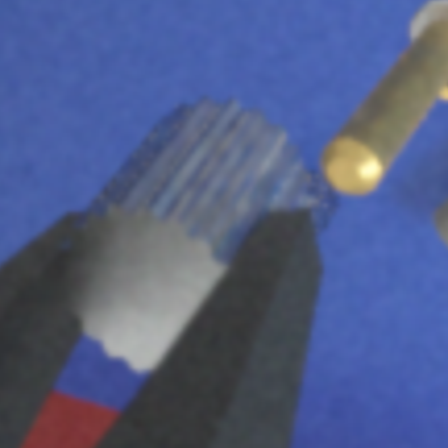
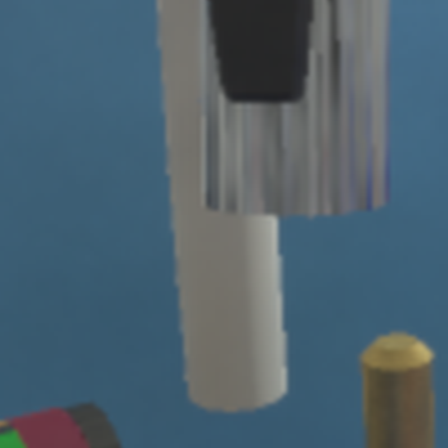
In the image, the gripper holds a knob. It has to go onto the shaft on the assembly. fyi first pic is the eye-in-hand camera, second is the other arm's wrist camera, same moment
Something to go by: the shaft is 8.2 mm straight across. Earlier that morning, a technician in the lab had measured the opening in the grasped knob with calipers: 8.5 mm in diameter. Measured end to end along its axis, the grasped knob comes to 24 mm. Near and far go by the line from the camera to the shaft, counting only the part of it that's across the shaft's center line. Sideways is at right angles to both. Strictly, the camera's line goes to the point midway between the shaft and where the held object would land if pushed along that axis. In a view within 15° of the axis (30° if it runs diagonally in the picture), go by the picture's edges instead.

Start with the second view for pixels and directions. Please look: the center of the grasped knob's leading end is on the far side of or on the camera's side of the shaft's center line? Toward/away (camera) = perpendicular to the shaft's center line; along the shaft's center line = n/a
camera's side
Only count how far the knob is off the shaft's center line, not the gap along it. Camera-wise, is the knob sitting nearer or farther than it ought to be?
nearer
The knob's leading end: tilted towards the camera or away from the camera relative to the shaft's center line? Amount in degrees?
towards, 6 degrees
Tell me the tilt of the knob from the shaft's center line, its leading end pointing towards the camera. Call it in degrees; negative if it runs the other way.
+6
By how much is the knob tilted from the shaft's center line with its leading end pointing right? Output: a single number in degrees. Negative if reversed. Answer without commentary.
-2
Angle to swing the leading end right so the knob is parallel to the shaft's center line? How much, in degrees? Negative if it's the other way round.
+2
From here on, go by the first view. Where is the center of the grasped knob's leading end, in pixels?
[228, 176]
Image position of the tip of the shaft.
[344, 174]
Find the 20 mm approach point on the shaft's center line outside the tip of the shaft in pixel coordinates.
[281, 259]
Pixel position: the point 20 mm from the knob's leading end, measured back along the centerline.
[163, 273]
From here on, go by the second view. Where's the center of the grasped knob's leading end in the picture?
[296, 202]
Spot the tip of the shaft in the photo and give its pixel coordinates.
[396, 341]
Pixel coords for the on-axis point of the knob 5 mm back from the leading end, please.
[295, 155]
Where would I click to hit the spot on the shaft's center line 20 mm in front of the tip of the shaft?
[390, 170]
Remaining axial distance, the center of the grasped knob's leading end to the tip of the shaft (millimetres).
17.7 mm
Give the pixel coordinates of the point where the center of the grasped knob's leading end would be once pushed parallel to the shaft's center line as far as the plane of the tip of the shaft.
[305, 356]
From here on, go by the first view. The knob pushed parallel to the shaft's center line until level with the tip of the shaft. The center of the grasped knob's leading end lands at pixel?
[290, 108]
